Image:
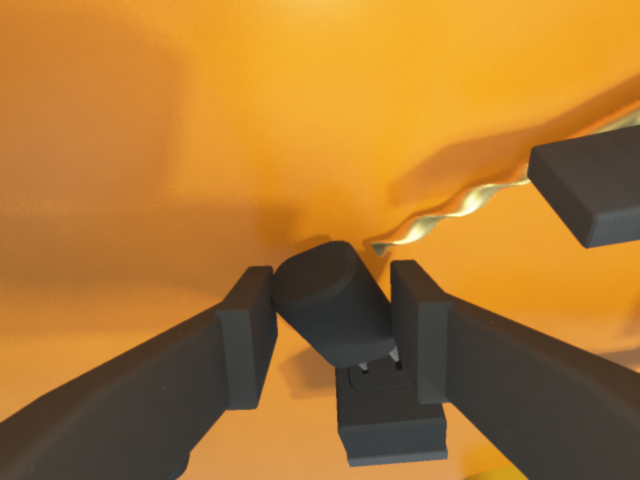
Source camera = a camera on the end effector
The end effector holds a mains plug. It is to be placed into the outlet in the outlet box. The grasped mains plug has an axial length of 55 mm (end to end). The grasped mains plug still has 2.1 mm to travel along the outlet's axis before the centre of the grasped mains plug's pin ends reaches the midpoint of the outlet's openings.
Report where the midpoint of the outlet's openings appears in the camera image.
(381, 363)
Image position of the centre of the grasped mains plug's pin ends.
(380, 358)
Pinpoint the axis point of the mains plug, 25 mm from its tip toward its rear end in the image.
(352, 324)
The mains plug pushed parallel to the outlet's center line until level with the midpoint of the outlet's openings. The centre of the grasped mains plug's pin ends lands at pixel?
(381, 361)
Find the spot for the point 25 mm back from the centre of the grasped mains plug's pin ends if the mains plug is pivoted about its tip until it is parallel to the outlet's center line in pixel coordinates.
(373, 319)
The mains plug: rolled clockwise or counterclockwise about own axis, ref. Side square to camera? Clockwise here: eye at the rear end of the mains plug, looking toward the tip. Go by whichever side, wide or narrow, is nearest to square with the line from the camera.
Clockwise
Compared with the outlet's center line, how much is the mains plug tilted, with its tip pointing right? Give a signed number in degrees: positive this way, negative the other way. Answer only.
17
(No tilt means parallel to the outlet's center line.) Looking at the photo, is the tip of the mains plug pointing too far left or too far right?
It's pointing too far right.
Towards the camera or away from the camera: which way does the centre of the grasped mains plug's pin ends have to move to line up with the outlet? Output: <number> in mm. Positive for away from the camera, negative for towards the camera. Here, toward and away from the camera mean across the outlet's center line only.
-0.9
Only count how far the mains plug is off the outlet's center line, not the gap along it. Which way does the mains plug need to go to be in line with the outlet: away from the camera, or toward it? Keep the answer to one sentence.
It needs to go toward the camera.
